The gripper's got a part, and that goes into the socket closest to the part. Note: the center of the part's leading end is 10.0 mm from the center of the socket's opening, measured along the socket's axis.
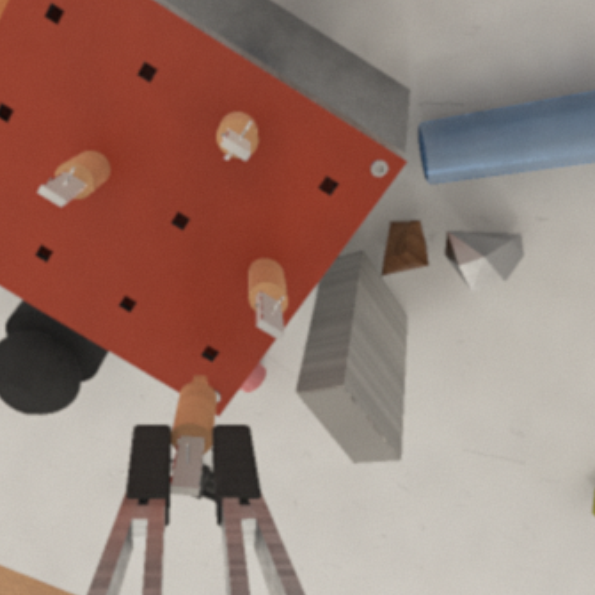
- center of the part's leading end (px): x=200, y=381
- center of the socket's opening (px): x=210, y=353
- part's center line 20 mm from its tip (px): x=193, y=424
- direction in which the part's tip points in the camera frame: [0.10, -0.24, 0.97]
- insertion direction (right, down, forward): [0.10, -0.24, 0.97]
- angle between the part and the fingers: 7.8°
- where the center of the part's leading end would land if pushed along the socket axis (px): x=203, y=363
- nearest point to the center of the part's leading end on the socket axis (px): x=207, y=371
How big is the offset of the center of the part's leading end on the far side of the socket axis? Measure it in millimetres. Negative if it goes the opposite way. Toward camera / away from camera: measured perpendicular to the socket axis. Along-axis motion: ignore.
3.5
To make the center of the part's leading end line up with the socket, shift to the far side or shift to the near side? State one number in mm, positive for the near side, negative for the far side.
3.5
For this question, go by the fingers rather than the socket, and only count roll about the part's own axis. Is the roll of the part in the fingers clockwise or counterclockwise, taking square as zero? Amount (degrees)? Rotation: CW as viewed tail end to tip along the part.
Can't tell exactly from this view: probably between 10.0° clockwise and 27.0° counterclockwise. A closer look or another angle would help.
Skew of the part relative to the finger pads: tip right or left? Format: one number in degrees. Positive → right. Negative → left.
6.7
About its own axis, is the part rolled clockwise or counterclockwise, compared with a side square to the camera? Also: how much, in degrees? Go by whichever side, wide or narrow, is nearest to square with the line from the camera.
Unclear from this view: somewhere between 7.0° clockwise and 30.0° counterclockwise. A closer look or another angle would help.
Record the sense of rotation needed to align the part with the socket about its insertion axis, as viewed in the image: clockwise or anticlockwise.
clockwise
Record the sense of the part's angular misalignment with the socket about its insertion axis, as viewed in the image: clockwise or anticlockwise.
anticlockwise
